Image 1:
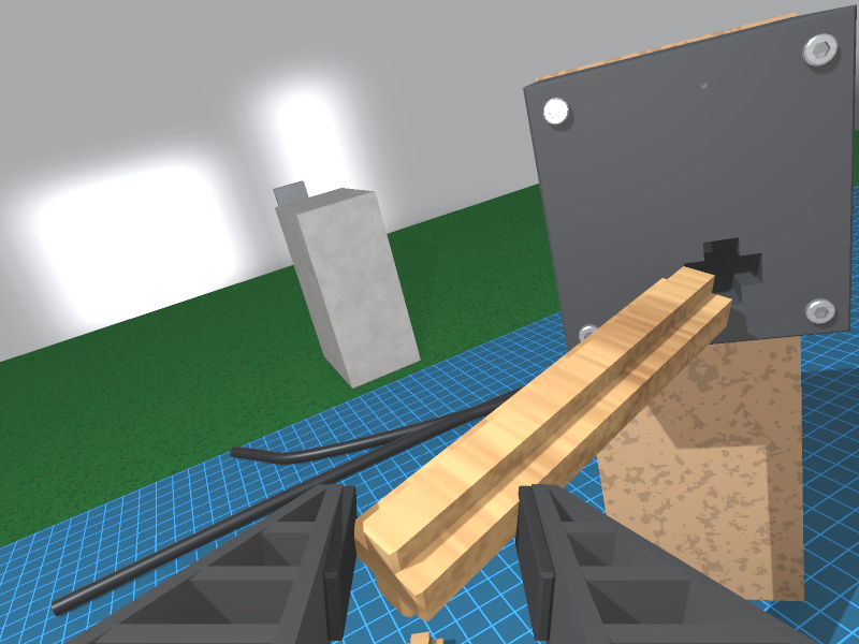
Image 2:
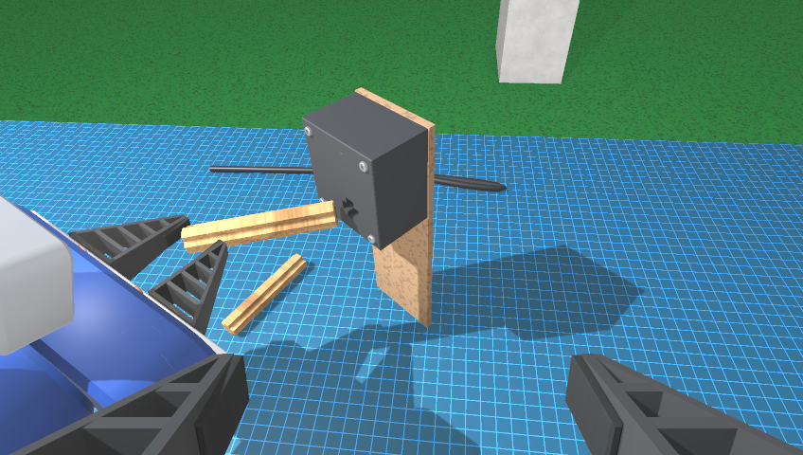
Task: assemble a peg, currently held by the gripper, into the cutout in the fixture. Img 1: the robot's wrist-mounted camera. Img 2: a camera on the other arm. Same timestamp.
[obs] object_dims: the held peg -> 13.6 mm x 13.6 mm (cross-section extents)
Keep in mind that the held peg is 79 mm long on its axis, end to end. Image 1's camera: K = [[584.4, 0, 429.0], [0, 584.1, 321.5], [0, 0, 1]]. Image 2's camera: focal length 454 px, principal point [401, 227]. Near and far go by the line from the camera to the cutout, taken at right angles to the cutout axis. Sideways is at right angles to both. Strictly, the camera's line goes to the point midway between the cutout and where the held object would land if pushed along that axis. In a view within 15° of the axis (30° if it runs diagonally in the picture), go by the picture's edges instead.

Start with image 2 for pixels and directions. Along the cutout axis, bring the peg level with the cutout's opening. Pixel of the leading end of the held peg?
[344, 208]

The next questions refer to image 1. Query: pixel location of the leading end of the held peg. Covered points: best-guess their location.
[695, 300]

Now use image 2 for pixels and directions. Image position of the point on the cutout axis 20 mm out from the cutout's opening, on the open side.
[320, 228]

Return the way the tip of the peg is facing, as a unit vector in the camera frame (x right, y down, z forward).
[0.98, -0.18, 0.07]

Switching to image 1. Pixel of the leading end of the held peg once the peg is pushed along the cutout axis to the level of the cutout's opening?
[691, 289]

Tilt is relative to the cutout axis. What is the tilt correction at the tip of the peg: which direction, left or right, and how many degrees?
Left, 33°

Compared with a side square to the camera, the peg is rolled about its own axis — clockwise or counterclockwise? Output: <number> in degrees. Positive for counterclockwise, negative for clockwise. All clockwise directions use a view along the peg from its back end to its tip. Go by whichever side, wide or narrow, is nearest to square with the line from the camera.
32

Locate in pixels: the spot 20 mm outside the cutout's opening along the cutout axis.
[745, 312]

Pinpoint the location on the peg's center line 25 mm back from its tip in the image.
[625, 361]

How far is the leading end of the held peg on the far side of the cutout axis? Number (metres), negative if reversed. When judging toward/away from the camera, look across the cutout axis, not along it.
0.001

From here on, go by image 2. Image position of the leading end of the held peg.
[336, 213]

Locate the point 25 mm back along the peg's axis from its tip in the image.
[289, 221]

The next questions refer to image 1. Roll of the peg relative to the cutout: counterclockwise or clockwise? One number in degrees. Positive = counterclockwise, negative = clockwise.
-13

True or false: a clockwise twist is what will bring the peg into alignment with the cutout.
False

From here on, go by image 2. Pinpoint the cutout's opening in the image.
[350, 209]

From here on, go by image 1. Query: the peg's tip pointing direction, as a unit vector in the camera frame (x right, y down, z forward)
[0.72, -0.44, 0.54]

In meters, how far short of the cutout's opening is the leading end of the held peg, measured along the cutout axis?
0.006 m

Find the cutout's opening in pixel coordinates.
[722, 273]
